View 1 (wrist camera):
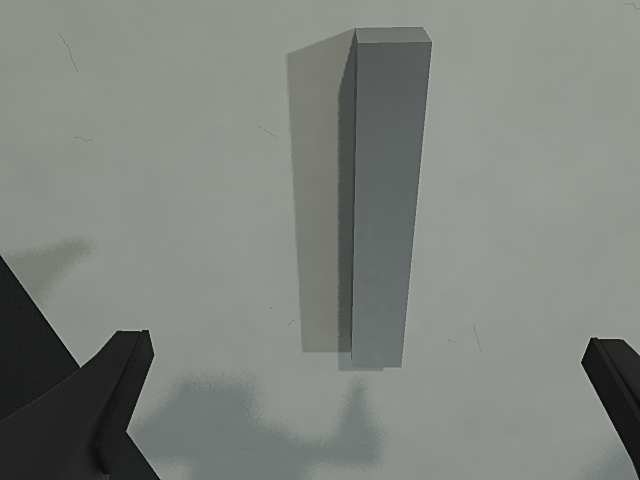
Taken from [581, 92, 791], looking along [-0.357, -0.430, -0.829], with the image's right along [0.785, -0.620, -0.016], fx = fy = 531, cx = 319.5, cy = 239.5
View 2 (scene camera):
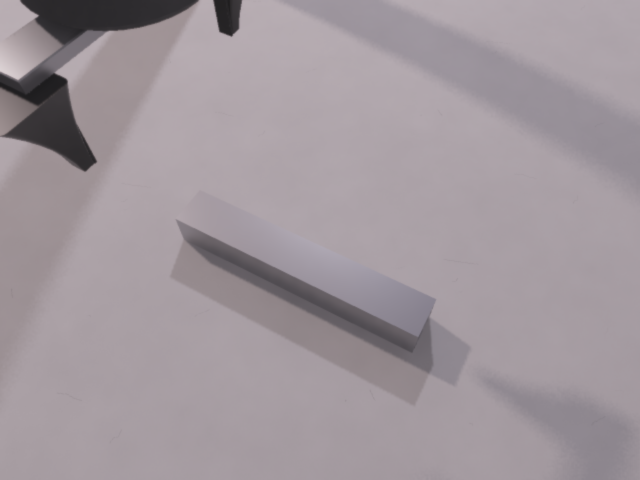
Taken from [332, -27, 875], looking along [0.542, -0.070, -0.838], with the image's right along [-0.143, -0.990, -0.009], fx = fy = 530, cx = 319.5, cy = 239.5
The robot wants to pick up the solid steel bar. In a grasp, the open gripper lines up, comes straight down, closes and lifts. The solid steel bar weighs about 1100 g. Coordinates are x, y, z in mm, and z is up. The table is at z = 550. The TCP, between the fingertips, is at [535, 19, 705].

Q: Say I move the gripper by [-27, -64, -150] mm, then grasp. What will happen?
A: It's held firmly, and lifts cleanly.

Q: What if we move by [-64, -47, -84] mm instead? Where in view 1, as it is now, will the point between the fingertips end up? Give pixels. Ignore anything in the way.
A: [298, 332]
